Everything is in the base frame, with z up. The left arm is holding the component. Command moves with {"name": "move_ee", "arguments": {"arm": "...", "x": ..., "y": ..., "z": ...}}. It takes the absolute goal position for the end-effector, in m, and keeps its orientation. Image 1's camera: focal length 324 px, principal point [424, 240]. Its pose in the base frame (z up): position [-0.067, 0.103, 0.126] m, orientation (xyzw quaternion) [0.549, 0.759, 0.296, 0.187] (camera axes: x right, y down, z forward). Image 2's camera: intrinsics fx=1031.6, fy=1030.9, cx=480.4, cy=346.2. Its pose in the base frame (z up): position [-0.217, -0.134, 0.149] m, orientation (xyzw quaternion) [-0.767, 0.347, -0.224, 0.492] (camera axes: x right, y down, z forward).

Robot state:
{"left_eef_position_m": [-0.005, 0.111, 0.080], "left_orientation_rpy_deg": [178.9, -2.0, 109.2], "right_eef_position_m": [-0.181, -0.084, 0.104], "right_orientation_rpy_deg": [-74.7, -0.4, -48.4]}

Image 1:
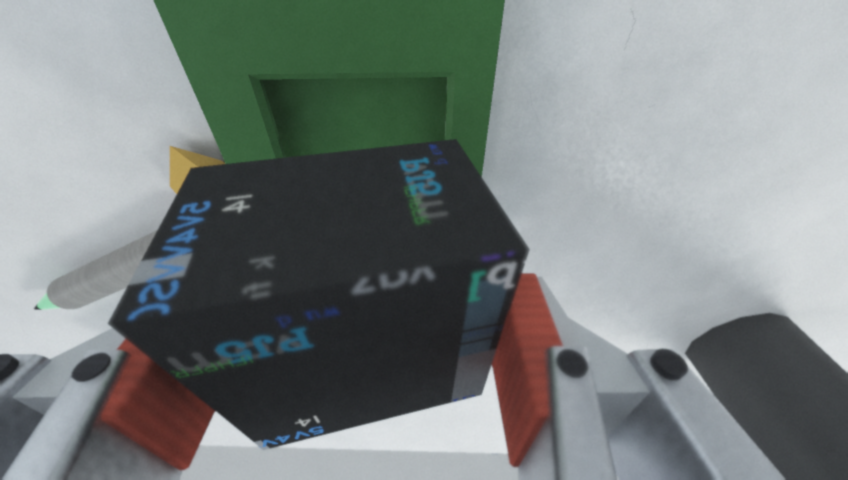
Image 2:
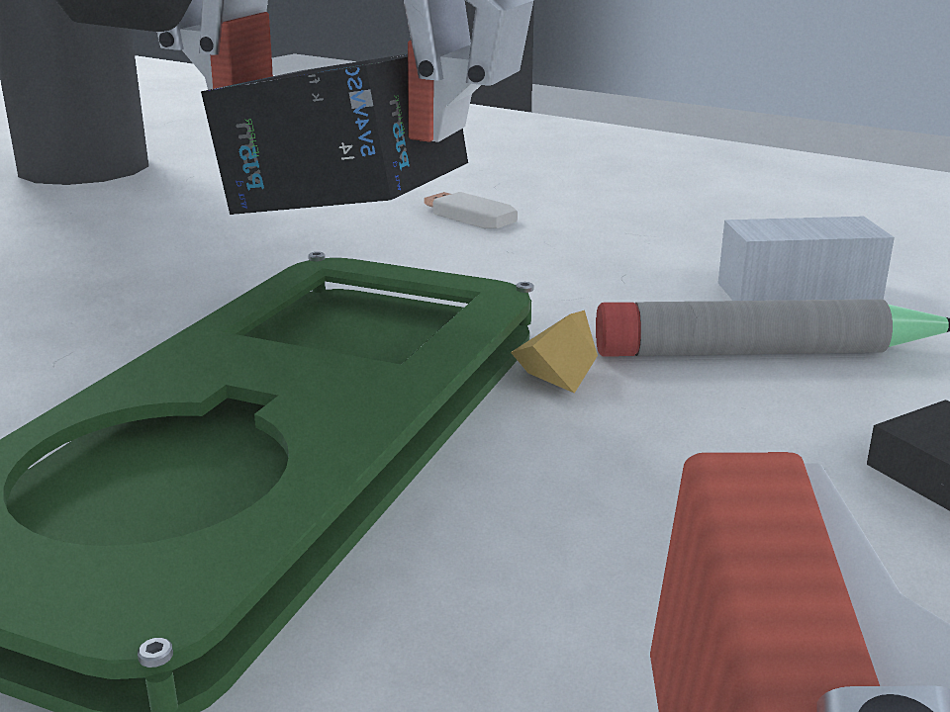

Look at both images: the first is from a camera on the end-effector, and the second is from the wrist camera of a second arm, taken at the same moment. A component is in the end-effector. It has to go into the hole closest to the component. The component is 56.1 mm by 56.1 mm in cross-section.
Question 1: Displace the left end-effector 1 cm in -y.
{"name": "move_ee", "arguments": {"arm": "left", "x": -0.005, "y": 0.101, "z": 0.080}}

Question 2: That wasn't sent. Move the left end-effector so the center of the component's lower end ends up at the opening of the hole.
{"name": "move_ee", "arguments": {"arm": "left", "x": -0.007, "y": 0.110, "z": 0.038}}
